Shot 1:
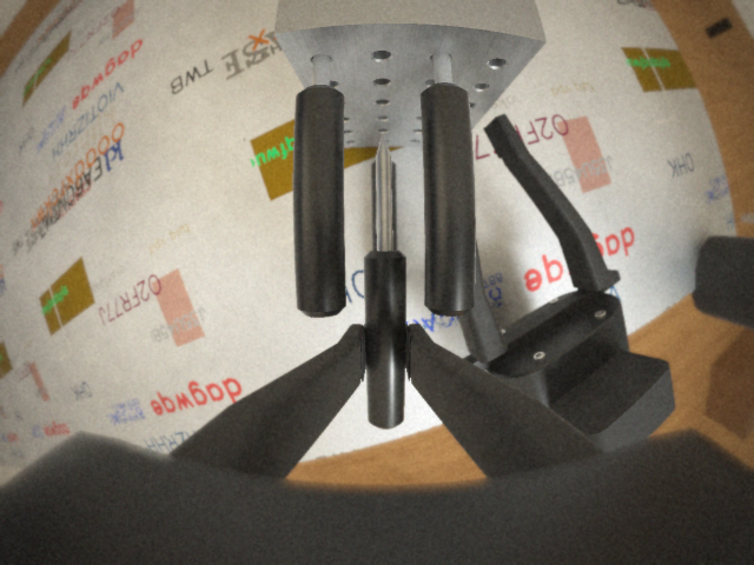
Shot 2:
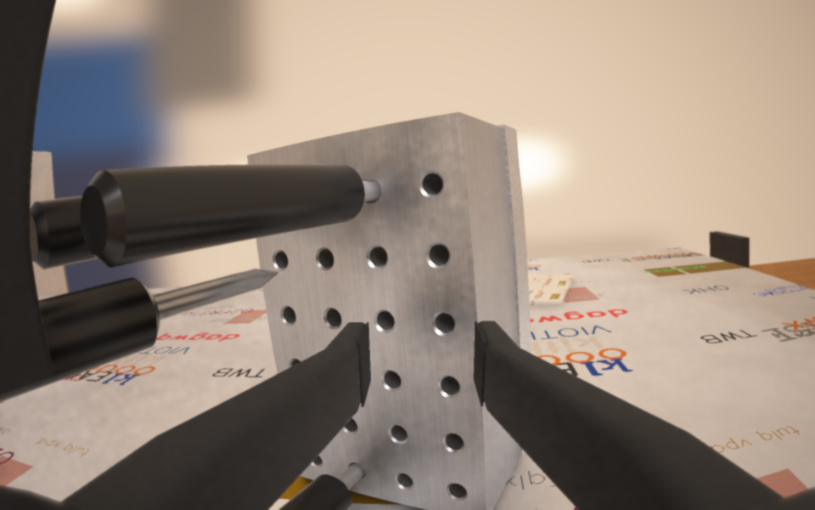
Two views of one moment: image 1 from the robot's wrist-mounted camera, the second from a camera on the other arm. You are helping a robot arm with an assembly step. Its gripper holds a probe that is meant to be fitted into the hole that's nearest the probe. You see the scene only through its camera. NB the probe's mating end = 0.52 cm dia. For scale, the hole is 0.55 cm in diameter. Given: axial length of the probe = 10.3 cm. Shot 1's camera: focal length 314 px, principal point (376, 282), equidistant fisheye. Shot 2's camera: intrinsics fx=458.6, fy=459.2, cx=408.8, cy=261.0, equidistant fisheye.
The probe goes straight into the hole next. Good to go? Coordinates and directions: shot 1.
Yes. It's lined up and straight, so guide it straight in.
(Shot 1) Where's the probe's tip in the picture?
(383, 135)
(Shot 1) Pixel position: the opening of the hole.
(381, 82)
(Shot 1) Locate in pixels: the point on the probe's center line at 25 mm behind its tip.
(384, 208)
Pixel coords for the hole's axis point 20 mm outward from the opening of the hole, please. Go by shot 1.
(383, 134)
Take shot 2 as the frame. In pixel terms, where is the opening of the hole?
(324, 259)
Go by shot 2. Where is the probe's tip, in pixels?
(276, 272)
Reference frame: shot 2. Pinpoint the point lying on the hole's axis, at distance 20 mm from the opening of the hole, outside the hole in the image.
(277, 272)
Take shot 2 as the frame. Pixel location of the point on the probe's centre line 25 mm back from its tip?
(199, 295)
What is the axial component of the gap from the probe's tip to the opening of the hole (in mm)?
20.3
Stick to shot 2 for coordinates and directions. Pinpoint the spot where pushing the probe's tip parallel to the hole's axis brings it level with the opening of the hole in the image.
(324, 259)
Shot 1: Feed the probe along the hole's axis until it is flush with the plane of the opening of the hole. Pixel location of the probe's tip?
(382, 82)
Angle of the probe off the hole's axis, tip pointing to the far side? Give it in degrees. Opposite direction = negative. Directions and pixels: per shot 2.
0.0
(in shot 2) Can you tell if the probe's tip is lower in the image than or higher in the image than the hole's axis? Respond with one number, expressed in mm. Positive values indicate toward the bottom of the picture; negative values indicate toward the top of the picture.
0.1
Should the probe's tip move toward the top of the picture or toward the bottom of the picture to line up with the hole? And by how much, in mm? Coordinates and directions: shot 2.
0.1 mm up
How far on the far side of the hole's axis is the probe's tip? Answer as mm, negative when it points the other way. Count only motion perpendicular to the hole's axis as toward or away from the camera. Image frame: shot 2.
0.0
